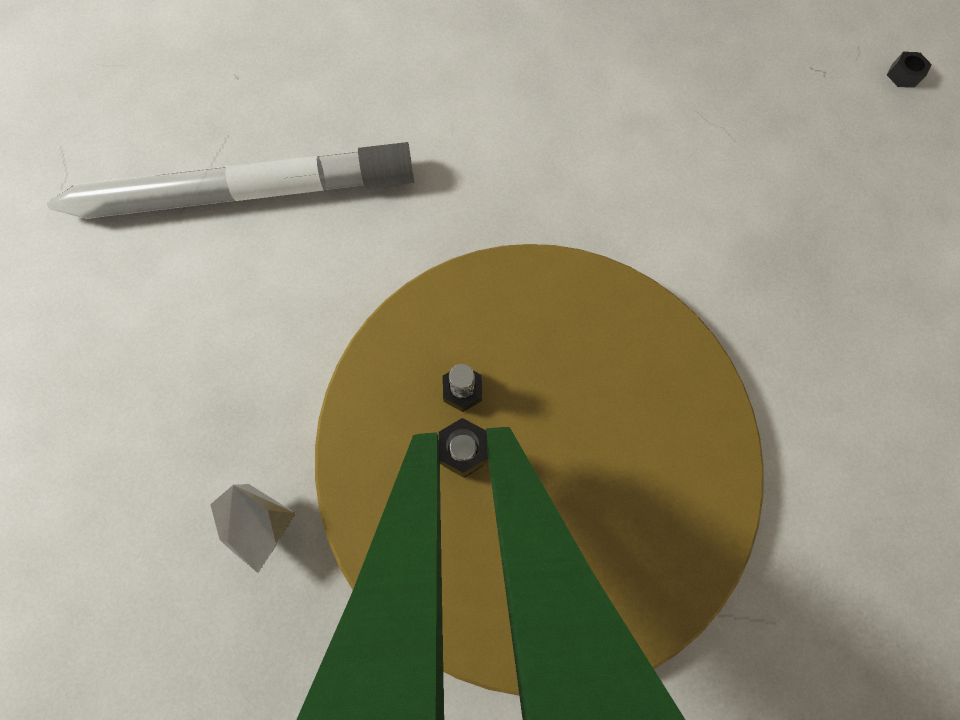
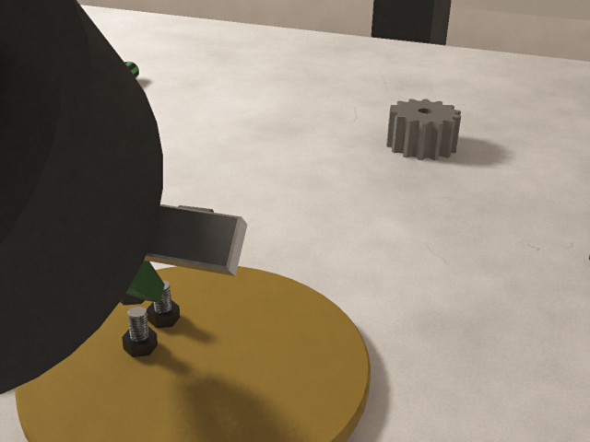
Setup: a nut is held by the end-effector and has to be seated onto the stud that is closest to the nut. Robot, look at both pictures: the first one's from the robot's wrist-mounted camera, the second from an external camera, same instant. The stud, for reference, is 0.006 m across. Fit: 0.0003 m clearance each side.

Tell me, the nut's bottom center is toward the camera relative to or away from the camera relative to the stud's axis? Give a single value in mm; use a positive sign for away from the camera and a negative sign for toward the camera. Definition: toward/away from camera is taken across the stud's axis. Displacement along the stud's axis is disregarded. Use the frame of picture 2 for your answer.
-1.5
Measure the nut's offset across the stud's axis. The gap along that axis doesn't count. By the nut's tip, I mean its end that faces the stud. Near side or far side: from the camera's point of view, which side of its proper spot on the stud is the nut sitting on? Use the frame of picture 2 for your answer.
Near side
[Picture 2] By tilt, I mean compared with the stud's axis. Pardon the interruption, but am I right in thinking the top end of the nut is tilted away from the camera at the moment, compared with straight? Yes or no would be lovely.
Yes
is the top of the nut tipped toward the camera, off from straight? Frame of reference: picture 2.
no
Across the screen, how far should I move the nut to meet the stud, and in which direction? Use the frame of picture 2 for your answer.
0.9 mm to the right
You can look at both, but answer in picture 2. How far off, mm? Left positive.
0.9 mm
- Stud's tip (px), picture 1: [462, 446]
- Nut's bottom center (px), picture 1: [463, 450]
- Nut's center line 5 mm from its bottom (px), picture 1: [462, 445]
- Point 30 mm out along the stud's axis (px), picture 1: [461, 420]
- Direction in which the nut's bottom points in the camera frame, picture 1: [-0.01, 0.36, 0.93]
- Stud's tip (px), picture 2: [137, 311]
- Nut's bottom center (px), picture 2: [132, 297]
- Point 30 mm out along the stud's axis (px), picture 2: [128, 229]
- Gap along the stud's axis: 6.8 mm
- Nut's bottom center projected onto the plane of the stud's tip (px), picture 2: [134, 314]
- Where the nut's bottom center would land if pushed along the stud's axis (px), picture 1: [463, 454]
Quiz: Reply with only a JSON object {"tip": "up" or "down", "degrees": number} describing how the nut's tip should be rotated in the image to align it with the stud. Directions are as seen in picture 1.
{"tip": "up", "degrees": 4}
